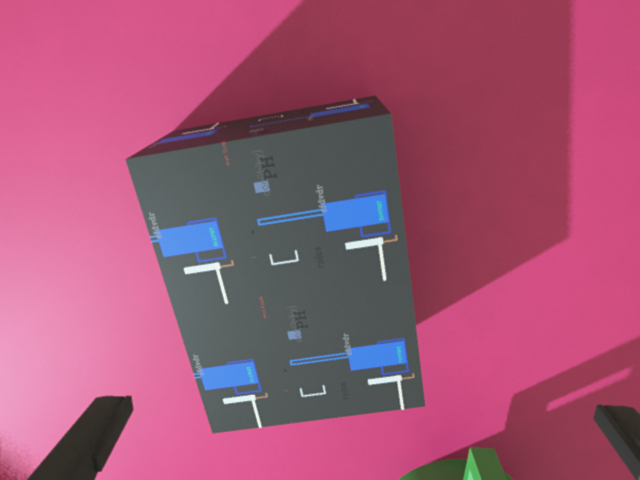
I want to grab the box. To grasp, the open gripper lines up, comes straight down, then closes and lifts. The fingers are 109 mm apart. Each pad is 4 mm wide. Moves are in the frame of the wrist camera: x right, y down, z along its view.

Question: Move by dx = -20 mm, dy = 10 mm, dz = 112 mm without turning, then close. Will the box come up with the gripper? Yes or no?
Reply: Yes

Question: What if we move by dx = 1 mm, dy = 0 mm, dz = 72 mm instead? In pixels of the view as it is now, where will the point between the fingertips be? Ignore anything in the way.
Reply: (350, 343)

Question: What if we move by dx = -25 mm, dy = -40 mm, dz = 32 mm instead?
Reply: (269, 238)

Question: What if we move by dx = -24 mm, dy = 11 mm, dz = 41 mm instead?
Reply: (277, 397)

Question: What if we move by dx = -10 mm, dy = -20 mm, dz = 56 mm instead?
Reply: (321, 296)

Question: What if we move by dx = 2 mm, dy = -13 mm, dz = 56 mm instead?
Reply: (354, 314)
